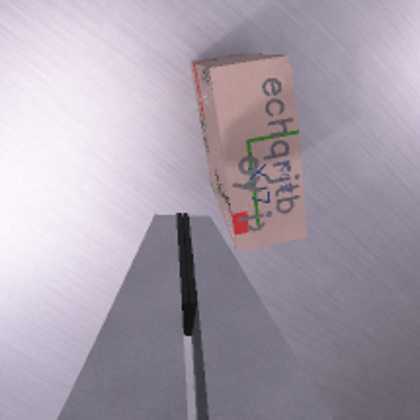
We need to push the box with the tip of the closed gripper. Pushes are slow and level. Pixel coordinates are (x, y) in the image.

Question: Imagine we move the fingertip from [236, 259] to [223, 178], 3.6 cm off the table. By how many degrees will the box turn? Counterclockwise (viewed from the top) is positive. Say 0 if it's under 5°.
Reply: -13
